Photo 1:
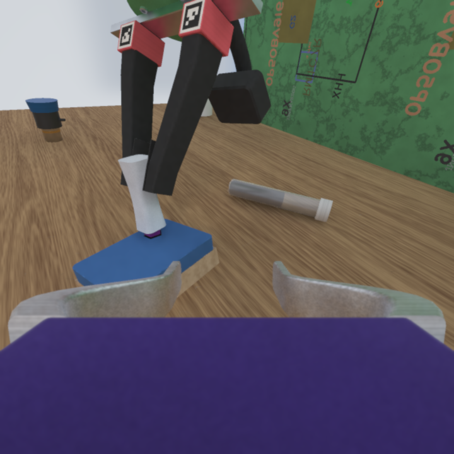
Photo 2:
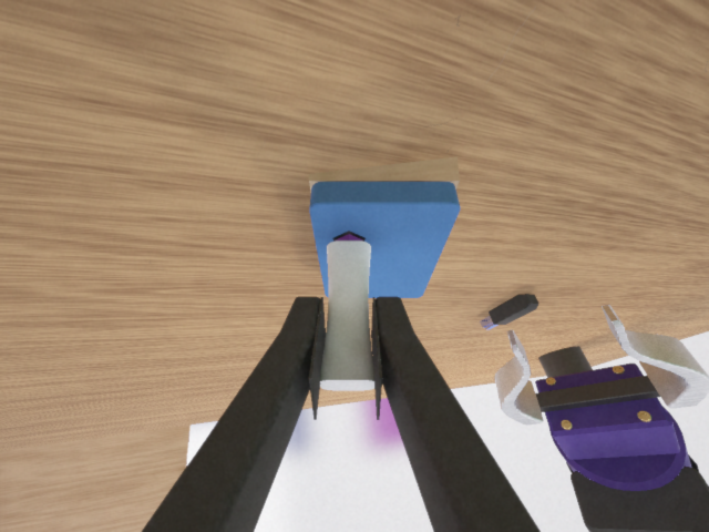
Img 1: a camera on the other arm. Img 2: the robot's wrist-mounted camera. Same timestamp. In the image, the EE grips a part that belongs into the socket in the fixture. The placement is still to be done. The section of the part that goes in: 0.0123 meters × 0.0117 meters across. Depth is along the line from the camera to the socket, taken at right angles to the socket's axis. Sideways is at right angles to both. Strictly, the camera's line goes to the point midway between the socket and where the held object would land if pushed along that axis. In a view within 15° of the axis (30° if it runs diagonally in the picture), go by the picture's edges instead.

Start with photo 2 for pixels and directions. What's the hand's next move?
It's lined up and straight, so push it straight in.

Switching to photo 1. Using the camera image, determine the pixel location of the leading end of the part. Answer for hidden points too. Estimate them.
(153, 233)

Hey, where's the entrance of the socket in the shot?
(153, 234)

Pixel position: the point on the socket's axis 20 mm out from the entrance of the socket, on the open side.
(147, 209)

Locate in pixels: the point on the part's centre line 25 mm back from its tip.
(145, 202)

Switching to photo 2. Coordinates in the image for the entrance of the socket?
(349, 241)

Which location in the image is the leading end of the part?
(349, 243)

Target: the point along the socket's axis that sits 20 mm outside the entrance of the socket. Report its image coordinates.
(348, 284)

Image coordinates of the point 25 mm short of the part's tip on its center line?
(348, 298)

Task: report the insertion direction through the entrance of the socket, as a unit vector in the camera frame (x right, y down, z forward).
[0.00, -0.85, 0.52]

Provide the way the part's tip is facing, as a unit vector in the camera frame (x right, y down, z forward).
[0.00, -0.85, 0.52]

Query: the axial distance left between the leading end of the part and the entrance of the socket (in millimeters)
1

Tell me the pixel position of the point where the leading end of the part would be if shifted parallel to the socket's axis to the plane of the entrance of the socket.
(349, 241)

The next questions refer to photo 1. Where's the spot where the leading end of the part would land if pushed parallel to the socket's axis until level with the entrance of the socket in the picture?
(153, 234)
